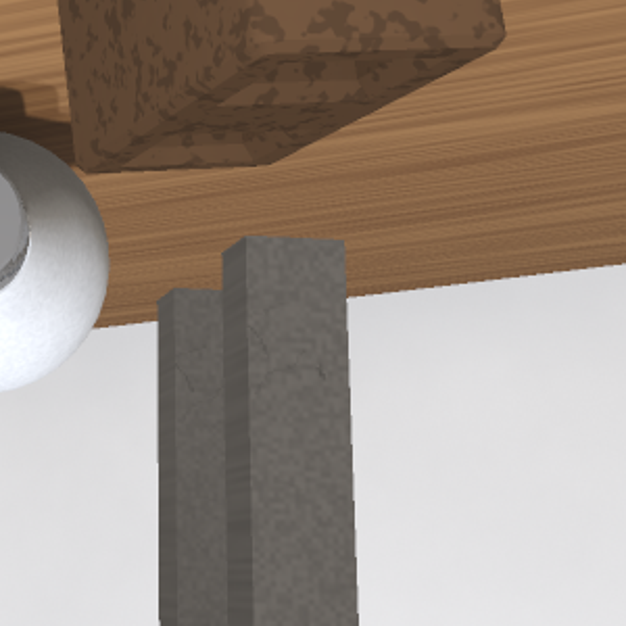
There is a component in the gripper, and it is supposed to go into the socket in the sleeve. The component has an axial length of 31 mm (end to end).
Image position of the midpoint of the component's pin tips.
(241, 273)
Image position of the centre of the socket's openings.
(266, 118)
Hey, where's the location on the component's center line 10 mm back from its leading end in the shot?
(246, 531)
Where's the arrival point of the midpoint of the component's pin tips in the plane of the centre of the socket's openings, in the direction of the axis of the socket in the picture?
(218, 110)
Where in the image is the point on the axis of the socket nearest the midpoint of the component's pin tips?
(289, 276)
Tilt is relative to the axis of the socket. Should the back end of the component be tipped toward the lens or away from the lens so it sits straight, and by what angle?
Away from the lens, 3°
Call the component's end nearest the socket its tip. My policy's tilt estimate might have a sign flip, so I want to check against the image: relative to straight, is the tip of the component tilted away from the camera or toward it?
The tip is tilted away from the camera.
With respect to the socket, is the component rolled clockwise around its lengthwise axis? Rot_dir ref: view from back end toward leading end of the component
No
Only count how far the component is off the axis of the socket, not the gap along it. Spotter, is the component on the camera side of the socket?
Yes
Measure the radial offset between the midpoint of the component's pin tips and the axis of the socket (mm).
3.5
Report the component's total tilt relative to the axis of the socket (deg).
7
